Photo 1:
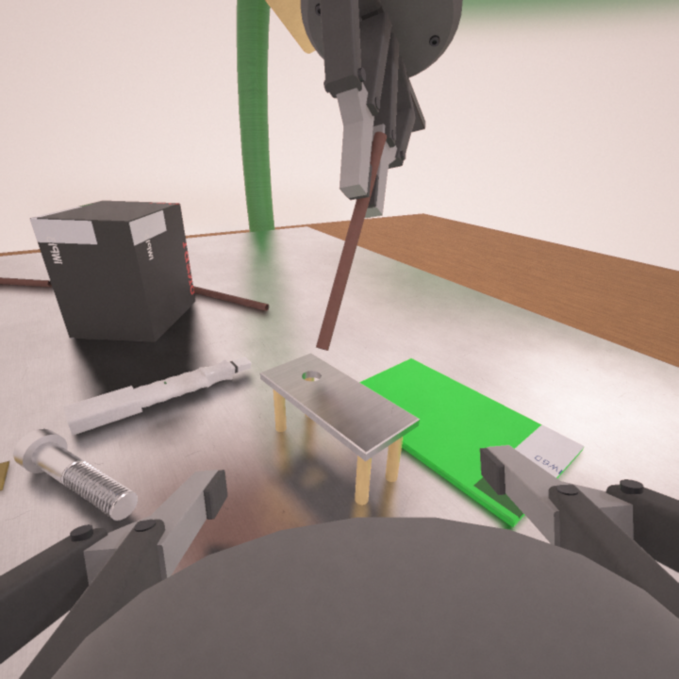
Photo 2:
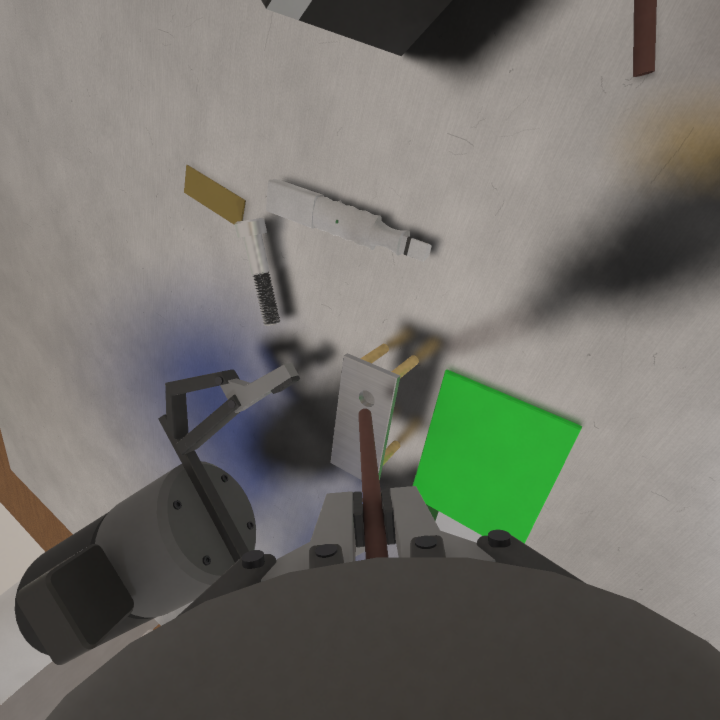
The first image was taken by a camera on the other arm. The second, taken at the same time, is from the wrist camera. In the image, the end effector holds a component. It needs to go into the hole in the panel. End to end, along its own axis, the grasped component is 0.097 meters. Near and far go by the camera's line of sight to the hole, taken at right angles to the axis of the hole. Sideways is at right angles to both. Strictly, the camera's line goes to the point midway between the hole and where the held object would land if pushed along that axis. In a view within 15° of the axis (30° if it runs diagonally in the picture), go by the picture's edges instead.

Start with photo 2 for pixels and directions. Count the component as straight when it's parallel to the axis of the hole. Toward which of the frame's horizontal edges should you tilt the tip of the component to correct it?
Toward the bottom edge
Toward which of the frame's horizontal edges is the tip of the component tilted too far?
Toward the top edge
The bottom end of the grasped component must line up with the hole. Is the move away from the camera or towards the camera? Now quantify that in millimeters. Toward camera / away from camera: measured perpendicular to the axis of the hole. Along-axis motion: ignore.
3.3 mm away
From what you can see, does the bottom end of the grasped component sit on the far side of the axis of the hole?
No
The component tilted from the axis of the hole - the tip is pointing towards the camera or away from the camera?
Away
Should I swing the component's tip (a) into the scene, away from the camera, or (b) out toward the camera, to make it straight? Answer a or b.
b
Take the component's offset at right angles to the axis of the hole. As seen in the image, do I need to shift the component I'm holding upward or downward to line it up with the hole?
upward
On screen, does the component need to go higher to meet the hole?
Yes
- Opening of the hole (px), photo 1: (311, 375)
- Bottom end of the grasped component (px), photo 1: (322, 349)
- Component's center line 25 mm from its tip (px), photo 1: (337, 292)
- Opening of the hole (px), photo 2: (366, 398)
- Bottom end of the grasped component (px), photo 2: (364, 414)
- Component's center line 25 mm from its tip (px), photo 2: (367, 441)
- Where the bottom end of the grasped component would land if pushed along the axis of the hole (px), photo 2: (377, 403)
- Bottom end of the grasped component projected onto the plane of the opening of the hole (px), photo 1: (321, 371)
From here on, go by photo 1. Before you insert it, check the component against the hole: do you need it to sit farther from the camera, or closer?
Closer
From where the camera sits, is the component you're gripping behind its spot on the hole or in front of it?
Behind
